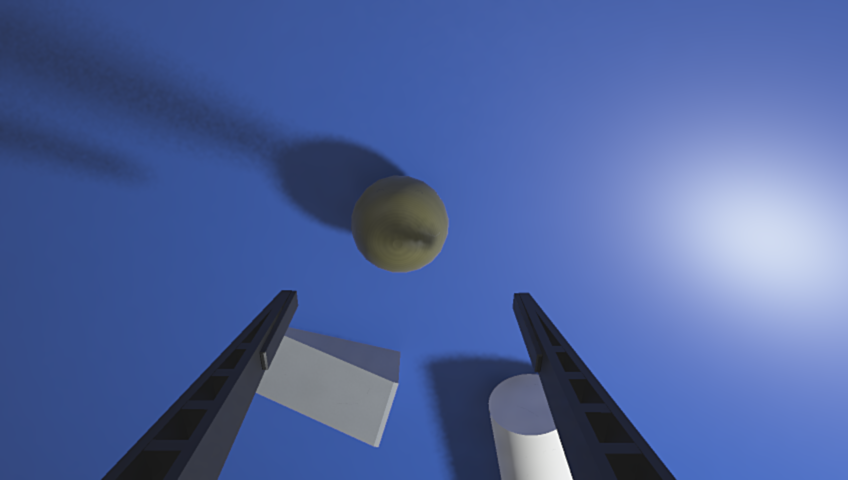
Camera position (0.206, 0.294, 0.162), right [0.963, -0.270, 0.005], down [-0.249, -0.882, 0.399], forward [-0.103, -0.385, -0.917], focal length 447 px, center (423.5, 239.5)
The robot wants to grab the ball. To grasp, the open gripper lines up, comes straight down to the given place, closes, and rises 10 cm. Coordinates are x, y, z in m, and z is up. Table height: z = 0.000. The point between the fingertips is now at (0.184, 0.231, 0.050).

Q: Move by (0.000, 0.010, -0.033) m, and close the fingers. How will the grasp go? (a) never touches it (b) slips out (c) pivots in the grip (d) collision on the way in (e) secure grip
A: e

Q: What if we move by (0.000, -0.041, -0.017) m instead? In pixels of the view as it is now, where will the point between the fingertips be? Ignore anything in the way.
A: (439, 369)

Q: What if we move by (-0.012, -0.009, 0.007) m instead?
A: (374, 348)
